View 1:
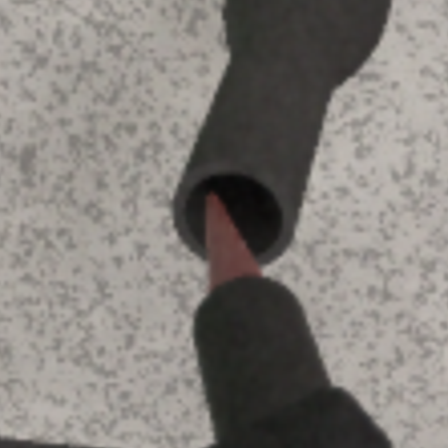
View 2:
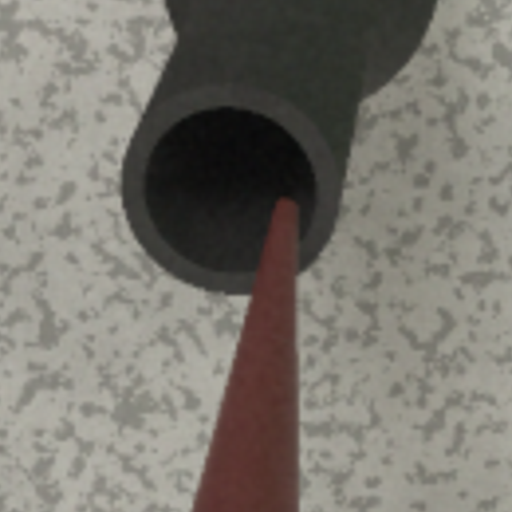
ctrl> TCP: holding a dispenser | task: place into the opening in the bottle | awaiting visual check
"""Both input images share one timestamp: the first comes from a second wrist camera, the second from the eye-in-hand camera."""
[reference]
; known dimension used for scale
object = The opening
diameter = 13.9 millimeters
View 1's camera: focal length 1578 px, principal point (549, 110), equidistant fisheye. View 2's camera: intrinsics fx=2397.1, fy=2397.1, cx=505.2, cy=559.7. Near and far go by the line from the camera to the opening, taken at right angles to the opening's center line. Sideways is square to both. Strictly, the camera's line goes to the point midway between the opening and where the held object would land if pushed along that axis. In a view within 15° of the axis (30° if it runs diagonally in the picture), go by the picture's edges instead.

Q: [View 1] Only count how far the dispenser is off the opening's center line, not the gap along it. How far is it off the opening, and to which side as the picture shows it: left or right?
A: 3.6 mm to the left
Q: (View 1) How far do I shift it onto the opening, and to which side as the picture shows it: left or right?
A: 3.6 mm to the right
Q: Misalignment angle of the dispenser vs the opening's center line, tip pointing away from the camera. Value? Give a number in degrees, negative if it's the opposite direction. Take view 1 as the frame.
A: +15
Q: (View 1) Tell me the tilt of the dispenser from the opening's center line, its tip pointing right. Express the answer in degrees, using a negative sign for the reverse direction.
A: -12
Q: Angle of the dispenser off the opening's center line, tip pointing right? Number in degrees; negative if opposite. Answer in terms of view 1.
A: -12
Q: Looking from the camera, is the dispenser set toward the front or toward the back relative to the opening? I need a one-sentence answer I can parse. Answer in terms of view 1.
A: It is set toward the front.
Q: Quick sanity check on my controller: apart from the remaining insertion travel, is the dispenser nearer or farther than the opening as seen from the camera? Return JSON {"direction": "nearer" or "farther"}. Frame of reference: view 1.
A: {"direction": "nearer"}
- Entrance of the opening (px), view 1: (233, 216)
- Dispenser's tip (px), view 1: (211, 199)
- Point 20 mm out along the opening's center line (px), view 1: (207, 297)
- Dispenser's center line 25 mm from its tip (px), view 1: (231, 269)
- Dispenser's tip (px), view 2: (286, 207)
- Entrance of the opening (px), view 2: (230, 191)
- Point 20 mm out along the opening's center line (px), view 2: (202, 278)
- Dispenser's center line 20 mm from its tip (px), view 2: (263, 377)
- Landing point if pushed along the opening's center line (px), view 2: (288, 196)
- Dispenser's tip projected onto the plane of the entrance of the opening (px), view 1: (215, 190)
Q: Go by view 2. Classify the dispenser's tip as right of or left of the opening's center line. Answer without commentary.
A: Right
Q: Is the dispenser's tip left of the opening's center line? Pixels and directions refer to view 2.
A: No
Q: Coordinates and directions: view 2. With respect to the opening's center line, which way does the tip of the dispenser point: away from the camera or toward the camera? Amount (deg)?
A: 19° toward
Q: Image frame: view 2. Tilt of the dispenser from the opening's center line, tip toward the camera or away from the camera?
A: Toward
